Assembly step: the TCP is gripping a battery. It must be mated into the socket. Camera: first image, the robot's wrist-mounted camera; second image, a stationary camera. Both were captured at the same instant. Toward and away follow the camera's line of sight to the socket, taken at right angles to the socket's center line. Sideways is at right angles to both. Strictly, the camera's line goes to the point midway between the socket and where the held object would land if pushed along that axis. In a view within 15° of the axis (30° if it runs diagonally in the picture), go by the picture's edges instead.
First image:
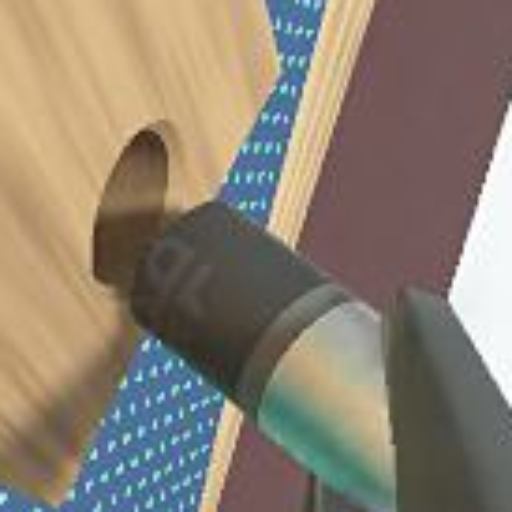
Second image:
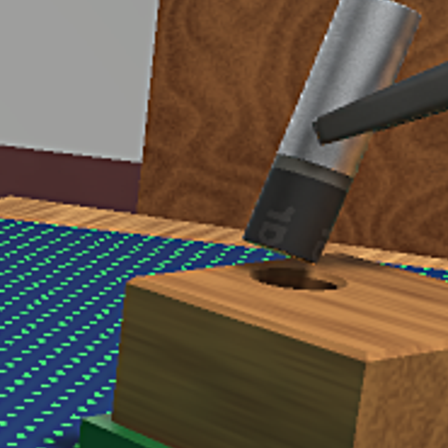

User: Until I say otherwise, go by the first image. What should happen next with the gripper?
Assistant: Swing the battery's back end 18° toward the top of the picture and 9° away from the viewer, pivoting on its leading end. Shift the battery 4.9 mm toward the top of the picture and 7.9 mm toward the viewer. Then guide it straight in.
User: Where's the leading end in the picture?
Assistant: (185, 263)
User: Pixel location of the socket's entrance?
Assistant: (140, 211)
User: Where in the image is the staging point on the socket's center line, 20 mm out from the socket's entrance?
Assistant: (276, 253)
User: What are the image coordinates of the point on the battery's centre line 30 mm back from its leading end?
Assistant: (344, 391)
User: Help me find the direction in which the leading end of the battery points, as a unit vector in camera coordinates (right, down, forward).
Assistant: [-0.76, -0.59, 0.28]
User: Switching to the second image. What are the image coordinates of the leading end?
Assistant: (278, 252)
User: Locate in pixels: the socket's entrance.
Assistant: (298, 279)
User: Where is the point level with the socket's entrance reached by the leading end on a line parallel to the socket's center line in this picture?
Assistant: (276, 271)
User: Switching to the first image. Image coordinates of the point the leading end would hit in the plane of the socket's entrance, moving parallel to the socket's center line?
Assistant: (152, 252)
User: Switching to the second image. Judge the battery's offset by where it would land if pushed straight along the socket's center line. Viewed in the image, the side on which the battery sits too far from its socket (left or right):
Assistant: Left
